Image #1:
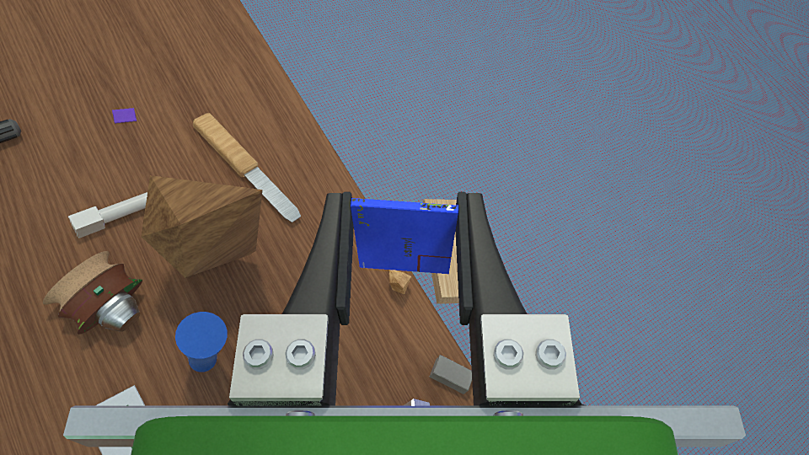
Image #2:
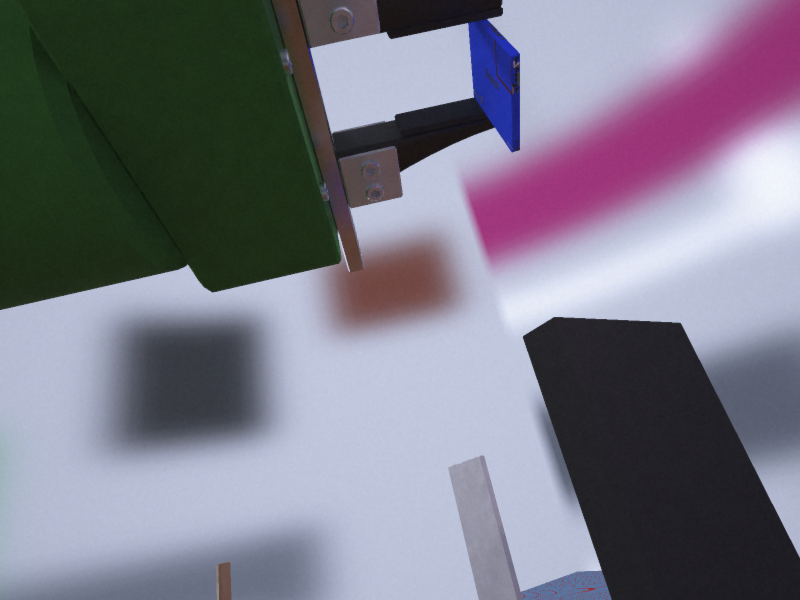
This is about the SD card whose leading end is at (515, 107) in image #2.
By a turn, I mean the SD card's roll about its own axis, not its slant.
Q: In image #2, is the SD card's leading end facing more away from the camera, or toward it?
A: toward
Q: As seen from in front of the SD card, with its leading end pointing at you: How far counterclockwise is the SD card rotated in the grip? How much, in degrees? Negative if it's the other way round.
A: 5
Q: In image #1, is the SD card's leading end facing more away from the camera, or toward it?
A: away
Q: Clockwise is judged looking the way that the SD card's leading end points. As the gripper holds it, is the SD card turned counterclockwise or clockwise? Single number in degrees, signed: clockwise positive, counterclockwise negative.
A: 5
